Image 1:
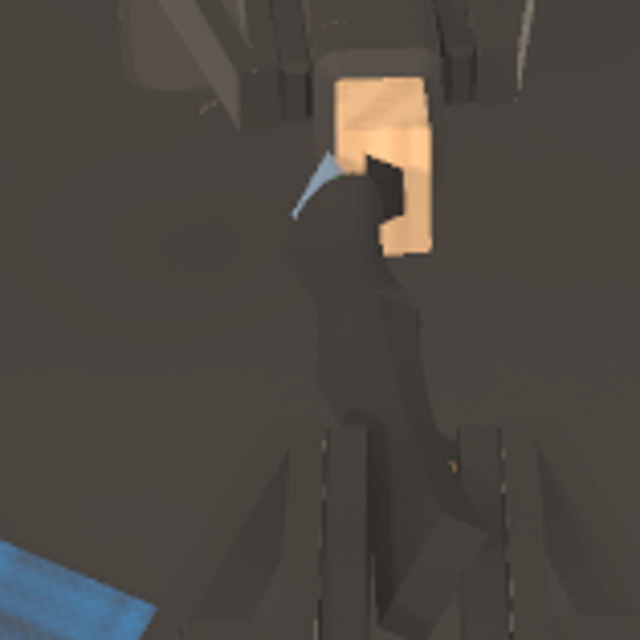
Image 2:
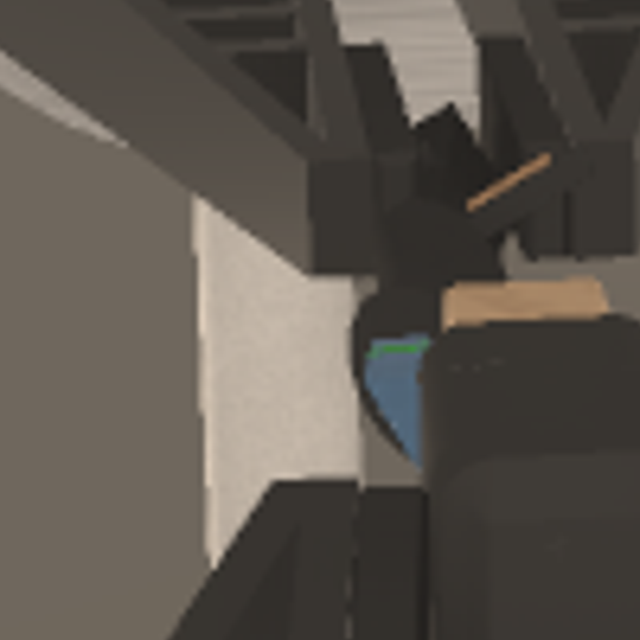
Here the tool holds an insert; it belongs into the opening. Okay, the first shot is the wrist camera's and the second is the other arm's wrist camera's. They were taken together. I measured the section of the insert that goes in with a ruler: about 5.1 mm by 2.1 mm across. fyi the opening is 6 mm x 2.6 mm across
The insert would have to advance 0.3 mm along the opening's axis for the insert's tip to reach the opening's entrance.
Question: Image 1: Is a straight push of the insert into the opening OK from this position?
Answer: No. Swing the insert's rear end 6 degrees to the left and 4 degrees further from the camera, pivoting on its tip. Roll it 30 degrees anticlockwise, as seen from its rear end. Shift the insert 4 mm to the right and 1 mm further from the camera. Then guide it straight in.

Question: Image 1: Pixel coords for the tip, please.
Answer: [323, 187]

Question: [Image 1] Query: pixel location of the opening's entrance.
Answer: [385, 192]

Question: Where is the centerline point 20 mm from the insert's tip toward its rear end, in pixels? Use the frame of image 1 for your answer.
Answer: [364, 333]

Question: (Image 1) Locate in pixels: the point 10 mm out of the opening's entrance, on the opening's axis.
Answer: [393, 273]

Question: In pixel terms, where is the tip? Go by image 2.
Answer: [419, 423]

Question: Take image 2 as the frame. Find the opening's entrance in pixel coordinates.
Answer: [526, 402]

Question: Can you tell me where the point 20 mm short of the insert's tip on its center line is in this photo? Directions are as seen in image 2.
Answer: [442, 296]

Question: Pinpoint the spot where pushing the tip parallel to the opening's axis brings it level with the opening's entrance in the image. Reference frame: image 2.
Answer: [419, 426]

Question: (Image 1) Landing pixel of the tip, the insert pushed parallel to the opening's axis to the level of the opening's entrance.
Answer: [323, 185]

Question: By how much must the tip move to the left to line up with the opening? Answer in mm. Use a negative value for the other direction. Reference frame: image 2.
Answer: -4

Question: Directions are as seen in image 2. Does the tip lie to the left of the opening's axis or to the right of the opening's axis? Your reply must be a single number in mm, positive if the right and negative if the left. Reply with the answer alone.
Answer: -4
